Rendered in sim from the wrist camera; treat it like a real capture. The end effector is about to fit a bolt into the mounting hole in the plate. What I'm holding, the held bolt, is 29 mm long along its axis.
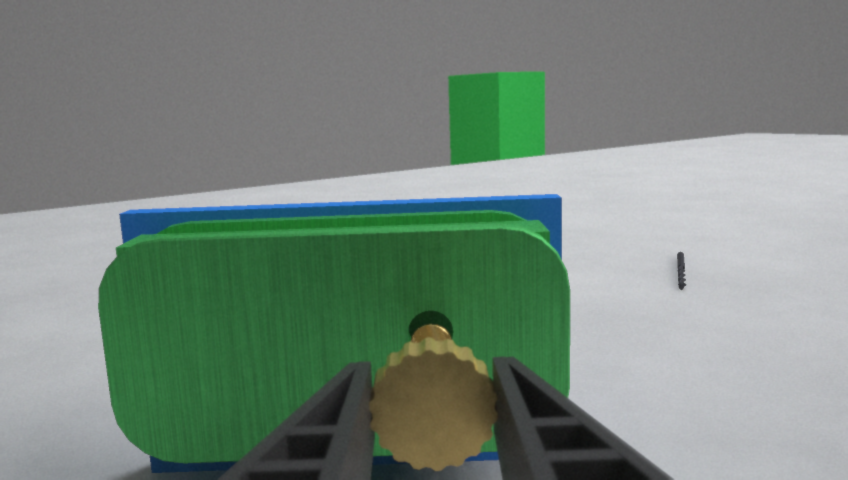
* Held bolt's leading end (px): (431, 343)
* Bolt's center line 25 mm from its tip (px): (433, 399)
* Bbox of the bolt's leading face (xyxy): [410, 324, 451, 362]
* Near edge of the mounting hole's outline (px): (429, 310)
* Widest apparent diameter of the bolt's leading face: 41 px
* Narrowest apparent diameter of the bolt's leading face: 38 px
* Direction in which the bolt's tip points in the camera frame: [-0.01, -0.20, 0.98]
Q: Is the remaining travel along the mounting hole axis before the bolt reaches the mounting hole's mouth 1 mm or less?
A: No
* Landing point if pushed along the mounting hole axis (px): (430, 332)
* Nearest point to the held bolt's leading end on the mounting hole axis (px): (431, 343)
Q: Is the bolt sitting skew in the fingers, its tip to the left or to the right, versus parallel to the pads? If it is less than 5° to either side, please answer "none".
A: none
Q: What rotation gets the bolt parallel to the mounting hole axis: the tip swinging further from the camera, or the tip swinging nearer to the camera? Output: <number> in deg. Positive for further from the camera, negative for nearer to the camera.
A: 0
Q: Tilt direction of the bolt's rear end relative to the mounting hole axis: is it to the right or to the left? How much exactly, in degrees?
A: 0°
